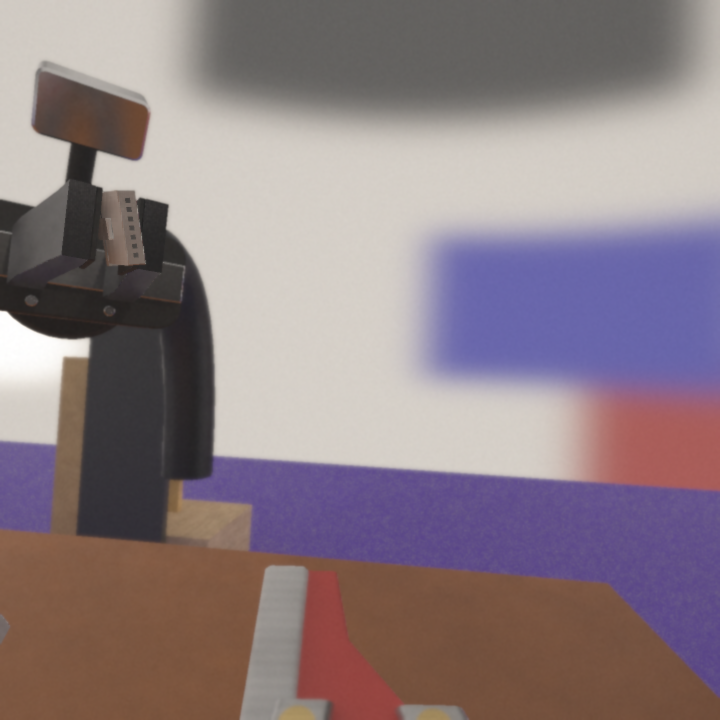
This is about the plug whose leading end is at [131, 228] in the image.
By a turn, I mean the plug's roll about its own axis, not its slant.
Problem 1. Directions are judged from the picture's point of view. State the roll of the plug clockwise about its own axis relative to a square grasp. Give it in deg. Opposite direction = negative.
-16
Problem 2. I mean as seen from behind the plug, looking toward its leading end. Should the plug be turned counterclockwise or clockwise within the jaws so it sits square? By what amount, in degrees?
Counterclockwise, 16°
